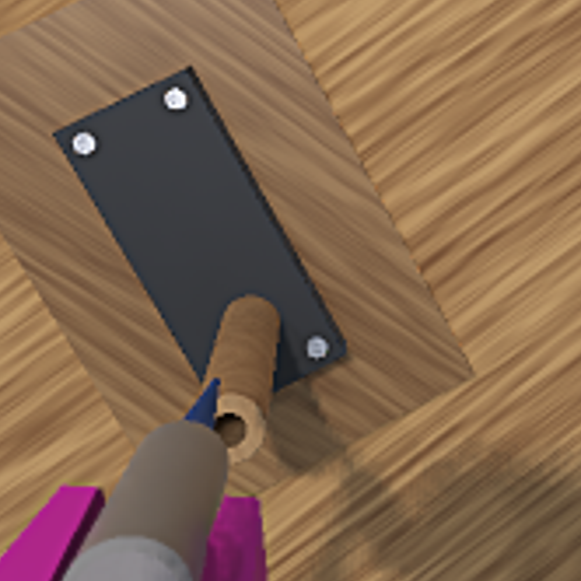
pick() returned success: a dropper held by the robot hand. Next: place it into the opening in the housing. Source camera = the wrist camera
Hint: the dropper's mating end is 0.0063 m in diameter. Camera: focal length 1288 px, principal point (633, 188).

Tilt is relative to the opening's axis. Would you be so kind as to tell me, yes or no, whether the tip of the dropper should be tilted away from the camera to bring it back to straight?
No
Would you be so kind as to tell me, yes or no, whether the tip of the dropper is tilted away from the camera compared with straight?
Yes
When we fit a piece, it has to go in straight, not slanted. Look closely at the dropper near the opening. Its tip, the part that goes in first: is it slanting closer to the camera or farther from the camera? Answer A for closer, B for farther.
B
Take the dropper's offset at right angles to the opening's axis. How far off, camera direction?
18.5 mm too close to the camera.
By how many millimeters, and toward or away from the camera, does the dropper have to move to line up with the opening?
18.5 mm away from the camera.
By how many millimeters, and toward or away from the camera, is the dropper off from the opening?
18.5 mm toward the camera.
